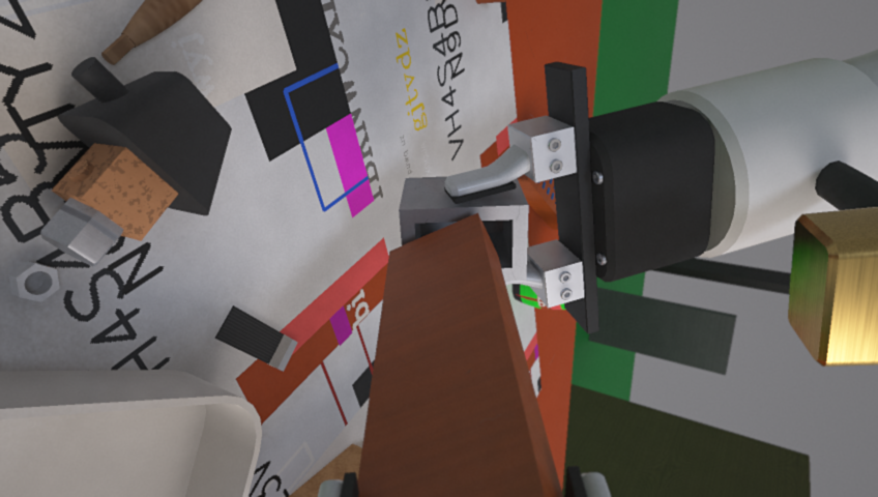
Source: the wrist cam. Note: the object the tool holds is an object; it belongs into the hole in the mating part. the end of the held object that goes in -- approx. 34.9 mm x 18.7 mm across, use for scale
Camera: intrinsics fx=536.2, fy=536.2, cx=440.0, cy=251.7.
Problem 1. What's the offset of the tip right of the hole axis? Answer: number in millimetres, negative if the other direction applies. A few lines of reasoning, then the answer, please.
Tip at (444, 252), hole at (464, 246)
Gap along the axis ≈ 3.8 mm
Pushed straight in, it lands at (443, 248)
Its miss has a component of 20.5 px left
Scale that way ≈ 2.69 px/mm
Offset = 20.5 / 2.69 = 7.6 mm
=> -7.6
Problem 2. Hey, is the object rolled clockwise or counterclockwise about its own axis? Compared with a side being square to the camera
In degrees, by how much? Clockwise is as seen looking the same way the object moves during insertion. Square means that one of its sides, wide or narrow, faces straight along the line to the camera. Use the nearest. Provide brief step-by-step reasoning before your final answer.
Across its tip, its midline runs from (403, 269) to (485, 234)
Square to the camera, that would run from (398, 255) to (489, 249)
So it's rolled about 21° counterclockwise
=> Counterclockwise, 21 degrees
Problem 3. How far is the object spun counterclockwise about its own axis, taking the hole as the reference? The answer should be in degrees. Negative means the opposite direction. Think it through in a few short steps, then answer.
Across its tip, its midline runs from (403, 269) to (485, 234)
Matched to the hole, that would run from (398, 254) to (489, 250)
So it's rolled about 23° counterclockwise
=> 23
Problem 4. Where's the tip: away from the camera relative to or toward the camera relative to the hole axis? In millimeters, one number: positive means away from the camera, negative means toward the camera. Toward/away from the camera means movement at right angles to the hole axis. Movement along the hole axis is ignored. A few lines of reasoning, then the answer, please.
Tip at (444, 252), hole at (464, 246)
Gap along the axis ≈ 3.8 mm
Pushed straight in, it lands at (443, 248)
Its miss has a component of 0.9 px away from the camera
Scale that way ≈ 2.45 px/mm
Offset = 0.9 / 2.45 = 0.4 mm
=> 0.4
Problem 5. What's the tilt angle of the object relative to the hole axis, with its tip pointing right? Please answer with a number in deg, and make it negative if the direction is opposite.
-1
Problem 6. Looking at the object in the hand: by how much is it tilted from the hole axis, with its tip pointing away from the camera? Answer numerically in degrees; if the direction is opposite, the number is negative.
-1
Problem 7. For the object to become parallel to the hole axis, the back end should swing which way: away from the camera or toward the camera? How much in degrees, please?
Toward, 1 degree
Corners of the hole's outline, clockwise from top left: (414, 223), (513, 219), (512, 268), (417, 271)
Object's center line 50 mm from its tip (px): (449, 330)
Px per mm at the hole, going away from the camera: 2.4
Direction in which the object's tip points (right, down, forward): [-0.02, -0.44, 0.90]
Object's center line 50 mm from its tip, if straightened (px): (444, 327)
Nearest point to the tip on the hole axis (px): (464, 250)
